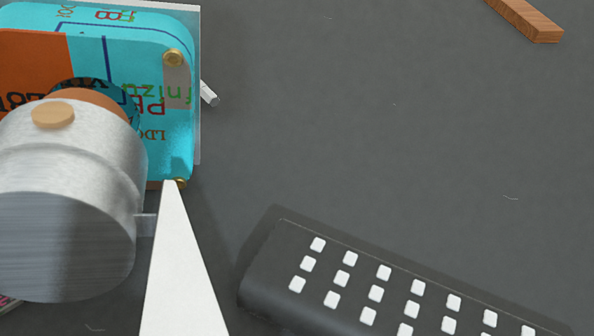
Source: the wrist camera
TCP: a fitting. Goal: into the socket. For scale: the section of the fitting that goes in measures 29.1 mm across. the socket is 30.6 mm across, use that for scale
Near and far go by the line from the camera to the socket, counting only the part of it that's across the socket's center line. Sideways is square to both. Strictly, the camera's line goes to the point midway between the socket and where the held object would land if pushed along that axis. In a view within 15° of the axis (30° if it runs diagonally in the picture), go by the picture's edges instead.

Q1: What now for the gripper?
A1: Swing the fitting's tail end 3° away from the viewer, pivoting on its tip. Move the fitting 2 mm to the right and 5 mm away from the viewer. Then push it straight in.

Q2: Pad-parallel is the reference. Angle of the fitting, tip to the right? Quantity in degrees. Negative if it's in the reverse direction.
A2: -3

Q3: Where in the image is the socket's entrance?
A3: [94, 115]

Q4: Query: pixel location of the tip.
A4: [84, 124]

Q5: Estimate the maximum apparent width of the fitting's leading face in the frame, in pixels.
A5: 93 px

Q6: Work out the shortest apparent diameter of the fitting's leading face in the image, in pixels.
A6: 67 px

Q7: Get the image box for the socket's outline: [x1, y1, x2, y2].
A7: [46, 78, 139, 148]

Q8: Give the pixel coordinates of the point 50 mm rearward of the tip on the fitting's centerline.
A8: [47, 242]

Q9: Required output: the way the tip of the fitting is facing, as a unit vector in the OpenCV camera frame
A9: [-0.14, -0.66, 0.74]

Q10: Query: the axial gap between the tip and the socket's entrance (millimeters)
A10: 12 mm

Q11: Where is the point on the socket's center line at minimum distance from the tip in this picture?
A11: [86, 137]

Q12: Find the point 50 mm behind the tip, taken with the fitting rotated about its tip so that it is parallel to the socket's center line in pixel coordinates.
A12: [39, 247]

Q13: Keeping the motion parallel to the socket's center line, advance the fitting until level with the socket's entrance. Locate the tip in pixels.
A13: [92, 103]

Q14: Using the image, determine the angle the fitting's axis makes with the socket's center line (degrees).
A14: 3°
